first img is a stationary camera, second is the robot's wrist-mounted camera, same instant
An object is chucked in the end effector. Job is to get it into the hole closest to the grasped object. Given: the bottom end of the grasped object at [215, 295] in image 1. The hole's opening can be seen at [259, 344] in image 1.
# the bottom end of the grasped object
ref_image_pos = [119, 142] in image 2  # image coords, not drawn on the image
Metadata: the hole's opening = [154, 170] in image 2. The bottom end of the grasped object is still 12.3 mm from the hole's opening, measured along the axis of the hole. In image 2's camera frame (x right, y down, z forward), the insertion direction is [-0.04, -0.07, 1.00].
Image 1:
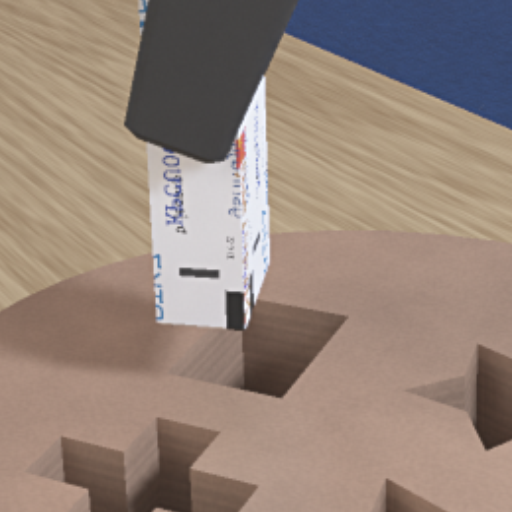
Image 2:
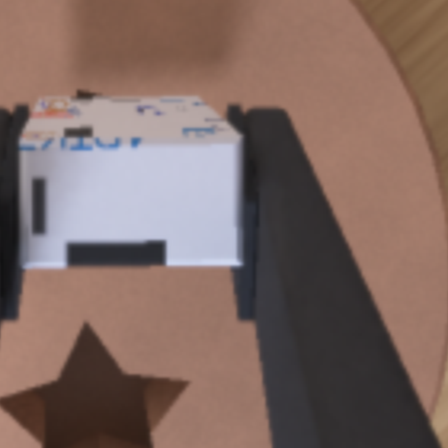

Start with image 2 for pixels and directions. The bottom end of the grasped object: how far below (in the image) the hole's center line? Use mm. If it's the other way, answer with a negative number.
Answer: -6.1
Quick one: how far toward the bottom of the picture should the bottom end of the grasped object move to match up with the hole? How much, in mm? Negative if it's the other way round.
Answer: 6.1
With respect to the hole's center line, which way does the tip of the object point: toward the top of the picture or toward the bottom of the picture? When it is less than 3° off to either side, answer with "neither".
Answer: neither
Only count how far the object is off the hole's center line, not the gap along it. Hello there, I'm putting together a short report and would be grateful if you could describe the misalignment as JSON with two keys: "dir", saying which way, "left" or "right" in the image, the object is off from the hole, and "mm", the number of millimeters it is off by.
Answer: {"dir": "left", "mm": 6.5}
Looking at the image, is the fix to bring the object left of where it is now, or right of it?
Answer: The fix is to bring it right.
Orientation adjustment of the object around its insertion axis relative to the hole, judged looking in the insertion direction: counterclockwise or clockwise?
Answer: clockwise
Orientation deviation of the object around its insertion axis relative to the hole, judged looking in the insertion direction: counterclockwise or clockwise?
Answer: counterclockwise
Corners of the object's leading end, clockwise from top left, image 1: [191, 262], [264, 267], [241, 330], [163, 324]
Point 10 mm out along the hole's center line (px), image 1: [258, 293]
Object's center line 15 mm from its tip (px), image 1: [212, 215]
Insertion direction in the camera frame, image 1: [0.08, 0.95, 0.31]
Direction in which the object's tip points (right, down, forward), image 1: [0.08, 0.94, 0.33]
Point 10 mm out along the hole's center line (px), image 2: [158, 178]
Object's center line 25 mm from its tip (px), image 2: [123, 161]
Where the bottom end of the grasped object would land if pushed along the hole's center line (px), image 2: [116, 135]
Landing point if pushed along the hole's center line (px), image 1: [218, 358]
